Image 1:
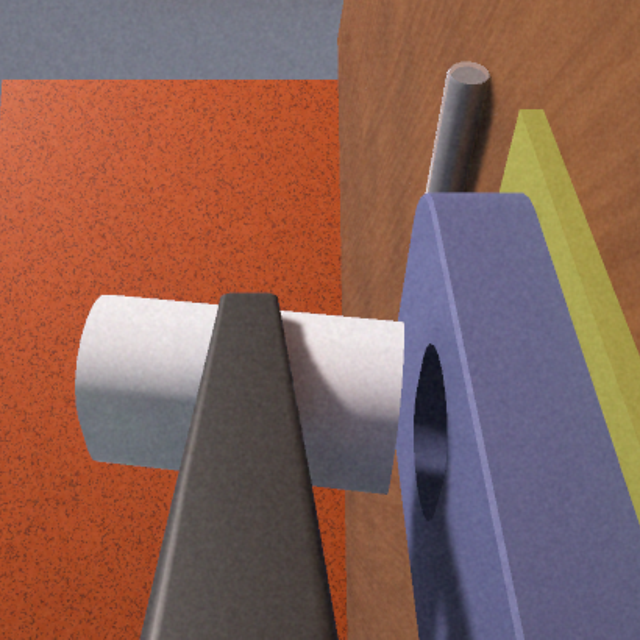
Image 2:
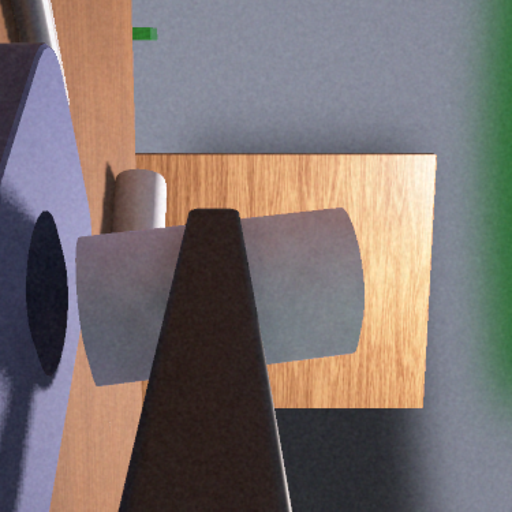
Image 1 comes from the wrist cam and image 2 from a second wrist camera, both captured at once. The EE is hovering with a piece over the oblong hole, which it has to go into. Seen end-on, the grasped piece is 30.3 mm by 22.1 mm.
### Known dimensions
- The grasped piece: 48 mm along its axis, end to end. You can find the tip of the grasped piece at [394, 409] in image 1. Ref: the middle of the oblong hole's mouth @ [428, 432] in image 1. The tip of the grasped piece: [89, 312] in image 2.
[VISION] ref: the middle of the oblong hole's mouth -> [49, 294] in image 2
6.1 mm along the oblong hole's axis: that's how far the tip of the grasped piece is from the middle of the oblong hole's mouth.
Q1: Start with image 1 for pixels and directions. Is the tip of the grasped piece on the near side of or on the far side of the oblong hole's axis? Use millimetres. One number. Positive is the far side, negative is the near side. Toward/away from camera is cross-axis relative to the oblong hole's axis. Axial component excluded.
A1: -5
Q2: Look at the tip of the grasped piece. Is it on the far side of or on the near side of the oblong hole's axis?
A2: near side
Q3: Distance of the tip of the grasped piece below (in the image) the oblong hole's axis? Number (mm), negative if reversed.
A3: -4
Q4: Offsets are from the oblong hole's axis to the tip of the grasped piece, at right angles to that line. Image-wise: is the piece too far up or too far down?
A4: Too far up
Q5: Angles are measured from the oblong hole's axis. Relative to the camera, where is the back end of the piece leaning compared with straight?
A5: Away from the camera
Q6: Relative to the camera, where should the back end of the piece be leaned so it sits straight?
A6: Toward the camera
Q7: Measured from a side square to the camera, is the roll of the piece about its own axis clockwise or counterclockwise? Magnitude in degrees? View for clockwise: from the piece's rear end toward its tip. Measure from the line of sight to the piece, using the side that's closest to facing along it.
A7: counterclockwise, 36.0°
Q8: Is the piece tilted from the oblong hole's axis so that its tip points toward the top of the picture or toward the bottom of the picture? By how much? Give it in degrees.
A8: down, 6.0°
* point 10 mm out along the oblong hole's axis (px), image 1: [367, 432]
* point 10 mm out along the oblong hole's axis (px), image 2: [106, 294]
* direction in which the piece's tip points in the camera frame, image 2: [-0.99, 0.11, -0.09]
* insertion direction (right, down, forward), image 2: [-1.00, 0.00, 0.00]
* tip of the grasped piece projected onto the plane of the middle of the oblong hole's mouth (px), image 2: [55, 312]
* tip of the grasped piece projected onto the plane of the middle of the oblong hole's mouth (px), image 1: [433, 409]
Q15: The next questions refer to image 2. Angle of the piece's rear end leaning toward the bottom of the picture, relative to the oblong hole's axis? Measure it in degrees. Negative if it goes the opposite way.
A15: -6.9
